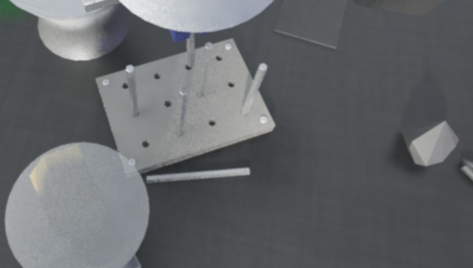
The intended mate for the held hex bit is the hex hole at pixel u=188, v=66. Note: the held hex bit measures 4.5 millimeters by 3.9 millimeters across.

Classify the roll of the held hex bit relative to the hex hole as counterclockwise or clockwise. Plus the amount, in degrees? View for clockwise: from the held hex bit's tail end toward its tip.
Unclear from this view: somewhere between 11° clockwise and 29° counterclockwise. A closer look or another angle would help.
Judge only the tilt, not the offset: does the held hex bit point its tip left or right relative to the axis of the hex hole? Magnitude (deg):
5° right
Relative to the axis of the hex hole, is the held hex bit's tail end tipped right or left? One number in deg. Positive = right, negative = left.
-5
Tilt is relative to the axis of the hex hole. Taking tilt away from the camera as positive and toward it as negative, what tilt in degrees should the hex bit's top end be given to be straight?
-3°
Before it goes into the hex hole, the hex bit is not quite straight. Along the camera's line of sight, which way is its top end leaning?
Away from the camera
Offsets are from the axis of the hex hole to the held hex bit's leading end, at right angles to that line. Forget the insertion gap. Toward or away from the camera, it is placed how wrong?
Too much toward the camera
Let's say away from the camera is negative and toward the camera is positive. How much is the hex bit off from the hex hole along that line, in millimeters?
+15.0 mm
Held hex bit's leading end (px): (191, 64)
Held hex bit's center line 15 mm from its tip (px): (190, 49)
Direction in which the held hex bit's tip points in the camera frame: [0.08, 0.50, 0.86]
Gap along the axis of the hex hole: 28.6 mm
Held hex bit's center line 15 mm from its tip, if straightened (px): (193, 50)
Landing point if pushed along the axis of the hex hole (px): (188, 87)
